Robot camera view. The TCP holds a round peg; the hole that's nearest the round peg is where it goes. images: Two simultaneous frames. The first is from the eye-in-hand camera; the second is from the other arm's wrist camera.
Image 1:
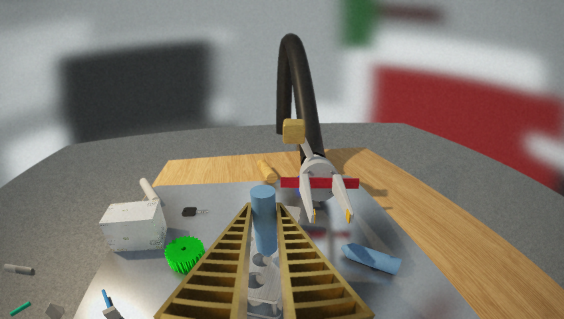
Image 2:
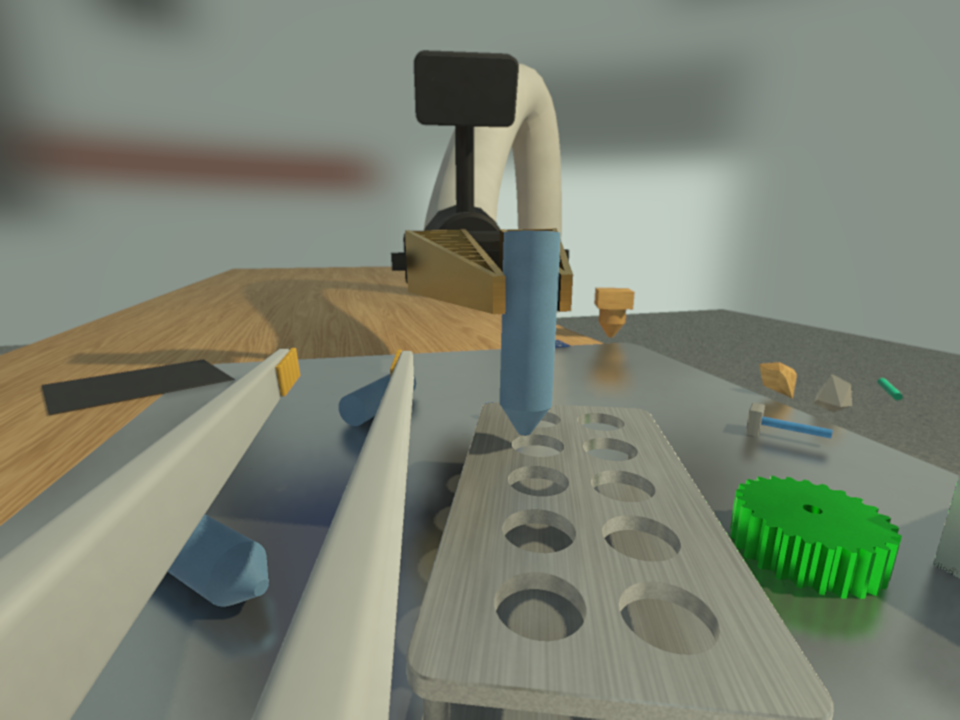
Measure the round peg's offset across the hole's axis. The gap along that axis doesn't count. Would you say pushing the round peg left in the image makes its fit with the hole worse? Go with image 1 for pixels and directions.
No
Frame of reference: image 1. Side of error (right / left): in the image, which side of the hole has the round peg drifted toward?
Right
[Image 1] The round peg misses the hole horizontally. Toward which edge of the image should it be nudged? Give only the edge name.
left
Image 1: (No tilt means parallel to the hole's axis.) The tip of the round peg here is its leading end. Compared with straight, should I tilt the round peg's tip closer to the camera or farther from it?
Closer to the camera.
